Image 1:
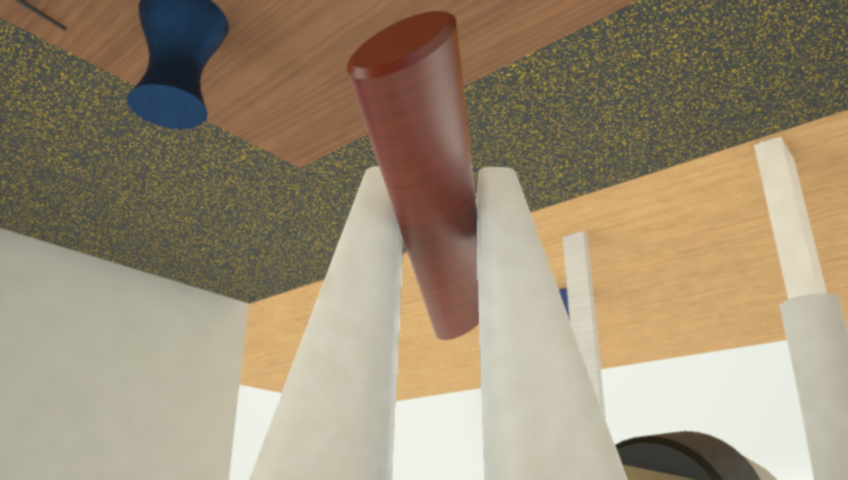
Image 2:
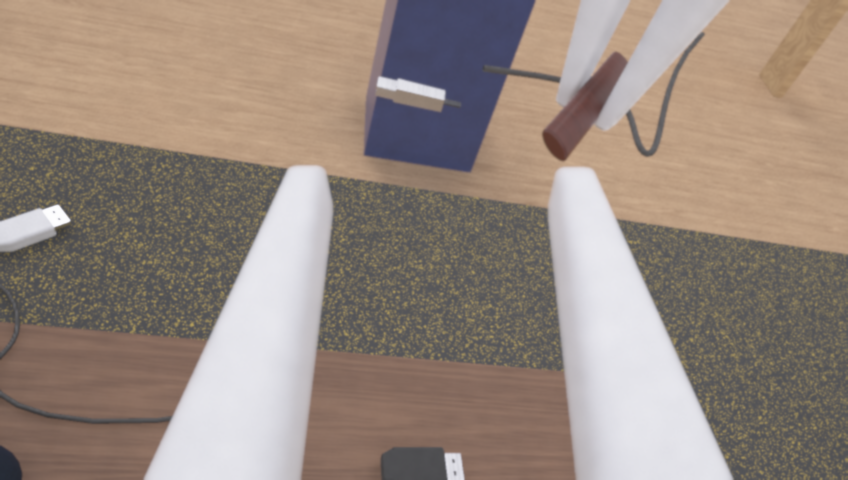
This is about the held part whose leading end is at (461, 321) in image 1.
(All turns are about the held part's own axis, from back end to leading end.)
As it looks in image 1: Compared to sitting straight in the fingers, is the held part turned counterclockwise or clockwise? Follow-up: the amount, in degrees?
counterclockwise, 32°
